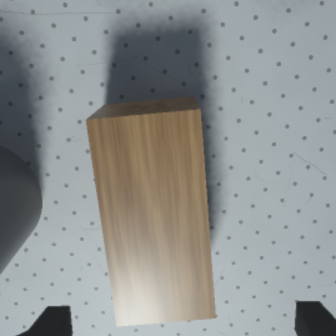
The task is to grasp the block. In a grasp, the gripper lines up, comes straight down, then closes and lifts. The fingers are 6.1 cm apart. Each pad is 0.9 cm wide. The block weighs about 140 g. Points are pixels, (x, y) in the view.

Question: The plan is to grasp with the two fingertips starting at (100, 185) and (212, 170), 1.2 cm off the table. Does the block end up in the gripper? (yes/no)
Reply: yes
